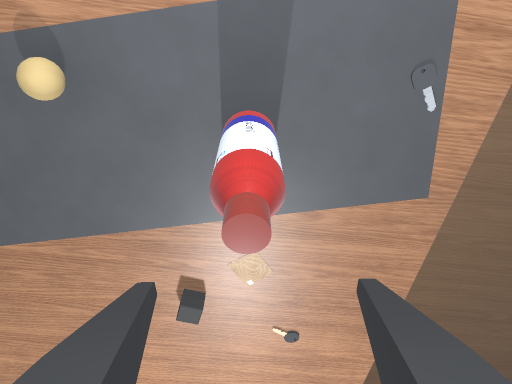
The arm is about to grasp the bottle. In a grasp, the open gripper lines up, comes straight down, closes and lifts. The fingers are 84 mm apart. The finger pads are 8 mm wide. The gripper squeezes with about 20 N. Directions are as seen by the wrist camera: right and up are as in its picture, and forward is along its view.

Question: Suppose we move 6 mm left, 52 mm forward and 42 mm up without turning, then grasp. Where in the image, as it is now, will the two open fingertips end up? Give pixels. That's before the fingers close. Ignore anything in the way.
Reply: [173, 187] and [319, 185]

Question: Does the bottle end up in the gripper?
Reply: No
